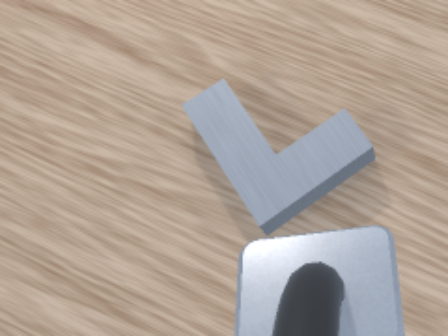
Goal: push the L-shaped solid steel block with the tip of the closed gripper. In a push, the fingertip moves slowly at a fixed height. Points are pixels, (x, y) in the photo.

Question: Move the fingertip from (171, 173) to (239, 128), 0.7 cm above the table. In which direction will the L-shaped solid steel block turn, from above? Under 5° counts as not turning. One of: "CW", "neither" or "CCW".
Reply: CW
